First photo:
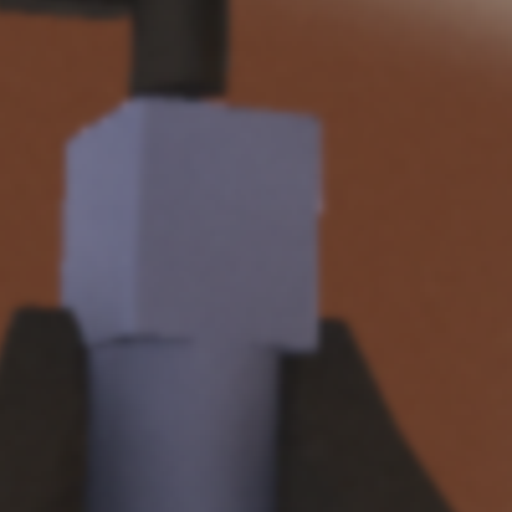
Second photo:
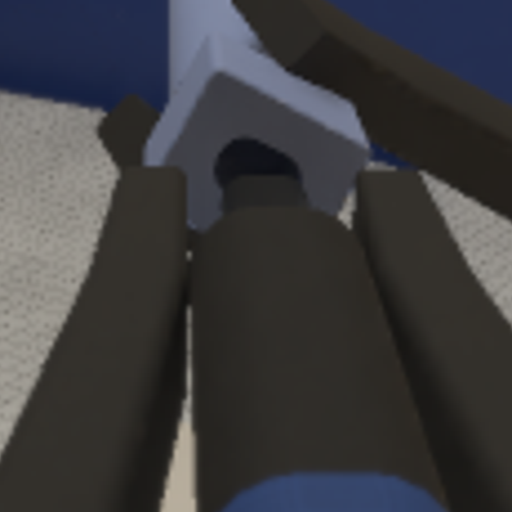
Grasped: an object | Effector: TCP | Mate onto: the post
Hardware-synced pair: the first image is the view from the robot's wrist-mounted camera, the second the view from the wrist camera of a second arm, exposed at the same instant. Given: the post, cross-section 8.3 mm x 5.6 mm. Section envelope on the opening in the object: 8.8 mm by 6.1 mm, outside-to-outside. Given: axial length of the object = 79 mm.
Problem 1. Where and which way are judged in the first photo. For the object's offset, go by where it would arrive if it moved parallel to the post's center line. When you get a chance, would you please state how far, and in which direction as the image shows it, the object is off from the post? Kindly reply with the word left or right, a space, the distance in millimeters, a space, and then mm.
right 1.0 mm
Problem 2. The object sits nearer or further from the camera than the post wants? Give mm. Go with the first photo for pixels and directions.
Further, 1.9 mm.
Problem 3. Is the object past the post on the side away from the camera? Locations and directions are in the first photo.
Yes
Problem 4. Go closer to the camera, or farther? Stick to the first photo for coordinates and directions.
Closer.
